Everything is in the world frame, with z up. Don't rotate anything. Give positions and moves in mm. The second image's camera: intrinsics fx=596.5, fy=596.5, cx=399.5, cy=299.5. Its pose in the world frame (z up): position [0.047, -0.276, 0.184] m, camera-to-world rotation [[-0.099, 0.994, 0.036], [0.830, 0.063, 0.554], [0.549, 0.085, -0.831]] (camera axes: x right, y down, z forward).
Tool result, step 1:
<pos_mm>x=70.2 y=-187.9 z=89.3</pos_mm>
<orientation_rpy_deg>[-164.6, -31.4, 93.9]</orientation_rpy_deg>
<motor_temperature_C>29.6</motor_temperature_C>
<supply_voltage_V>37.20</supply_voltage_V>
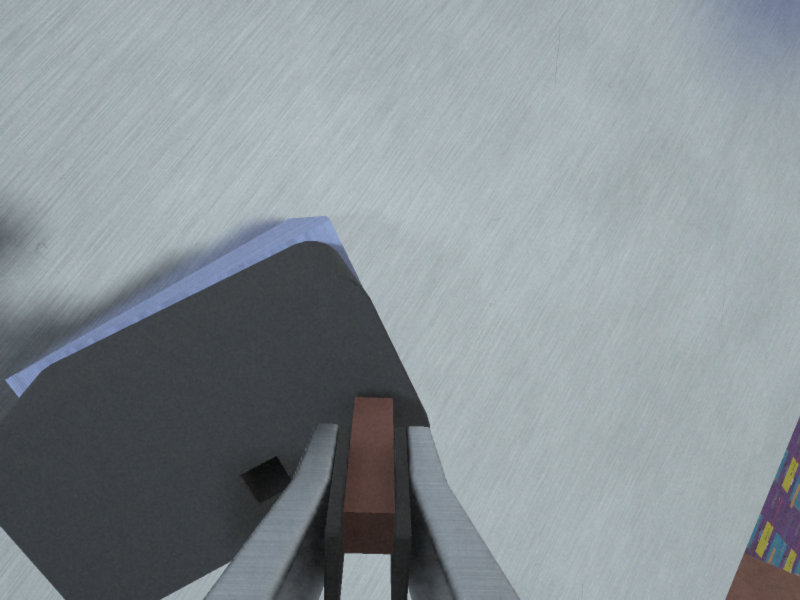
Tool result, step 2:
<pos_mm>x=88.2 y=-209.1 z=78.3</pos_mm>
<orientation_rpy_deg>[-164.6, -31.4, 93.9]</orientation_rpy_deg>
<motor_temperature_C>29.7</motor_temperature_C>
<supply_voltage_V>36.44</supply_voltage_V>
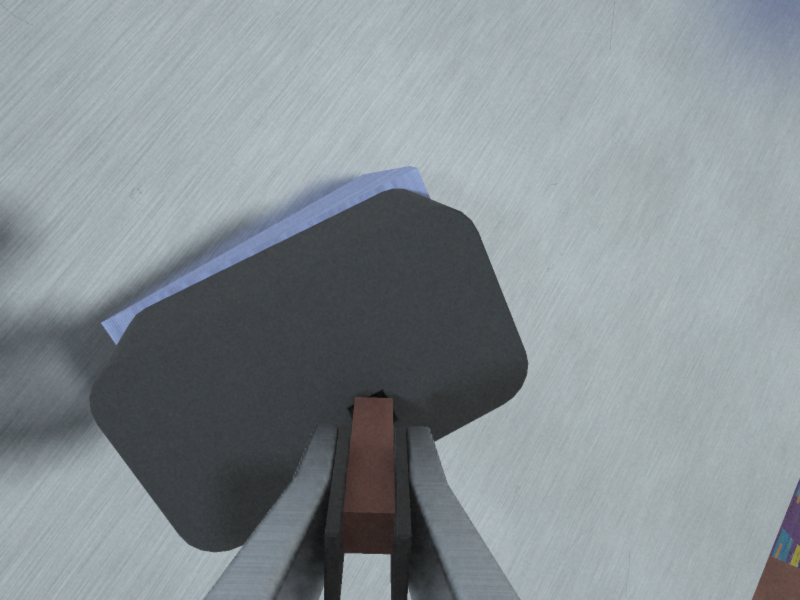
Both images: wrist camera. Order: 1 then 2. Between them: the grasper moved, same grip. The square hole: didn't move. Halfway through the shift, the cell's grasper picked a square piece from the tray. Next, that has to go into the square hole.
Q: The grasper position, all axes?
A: x=88.2 y=-209.1 z=78.3

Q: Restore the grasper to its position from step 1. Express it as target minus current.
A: x=-18.0 y=21.2 z=11.0

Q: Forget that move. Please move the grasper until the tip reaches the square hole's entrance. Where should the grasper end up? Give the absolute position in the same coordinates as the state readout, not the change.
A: x=88.7 y=-208.2 z=76.9

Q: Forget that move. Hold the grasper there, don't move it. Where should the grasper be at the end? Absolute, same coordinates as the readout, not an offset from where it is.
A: x=88.2 y=-209.1 z=78.3
